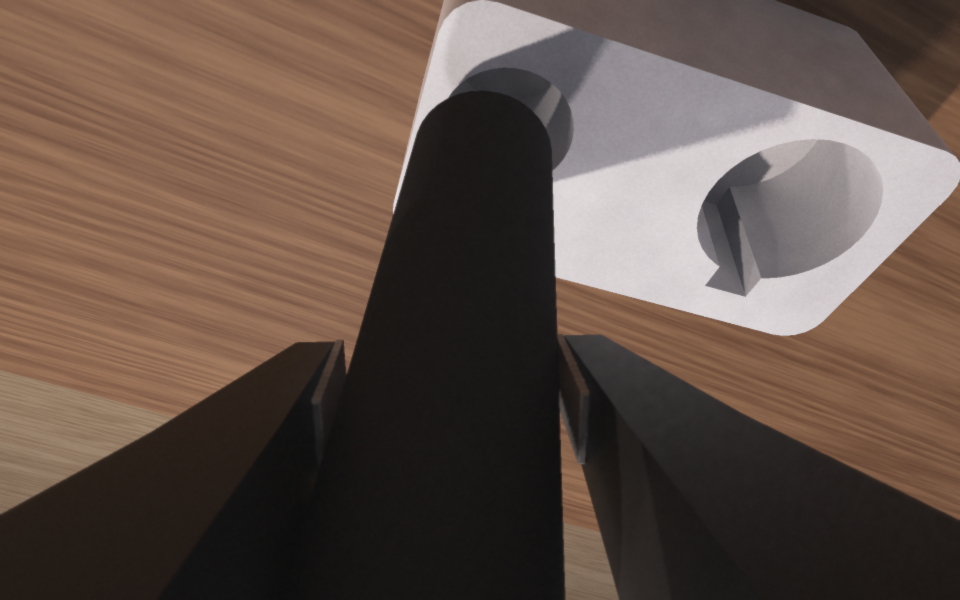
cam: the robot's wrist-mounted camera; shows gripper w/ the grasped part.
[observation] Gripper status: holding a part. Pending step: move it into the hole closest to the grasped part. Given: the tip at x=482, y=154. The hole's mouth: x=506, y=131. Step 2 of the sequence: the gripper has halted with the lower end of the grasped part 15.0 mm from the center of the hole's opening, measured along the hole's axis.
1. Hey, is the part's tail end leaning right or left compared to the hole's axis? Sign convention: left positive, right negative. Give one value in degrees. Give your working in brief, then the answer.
Tip at x=482, y=154
50 mm back along its center line: x=466, y=281
If it were straight, that would be at x=469, y=294
The difference has a component of 3.6 px left
At about 5.08 px/mm, that's 3.6 / 5.08 = 0.7 mm
Its tail end leans asin(0.7 / 50) = 1° that way, so its tip points right
Answer: 1

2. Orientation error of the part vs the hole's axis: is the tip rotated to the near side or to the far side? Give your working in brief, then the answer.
If it were straight, the part would be seen about 33° from end-on
It's seen about 29° from end-on
Its tail end leans 33 - 29 = 4° to the near side, so its tip points to the far side
Answer: Far side

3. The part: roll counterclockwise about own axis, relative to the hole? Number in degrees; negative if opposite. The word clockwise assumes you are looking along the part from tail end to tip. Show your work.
Across its tip, its midline runs from x=419, y=151 to x=546, y=157
Matched to the hole, that would run from x=421, y=135 to x=542, y=172
So it's rolled about 16° counterclockwise
Answer: 16

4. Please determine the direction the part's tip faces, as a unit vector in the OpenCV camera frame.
[0.07, -0.66, 0.75]

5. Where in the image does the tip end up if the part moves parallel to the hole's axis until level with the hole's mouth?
x=485, y=122
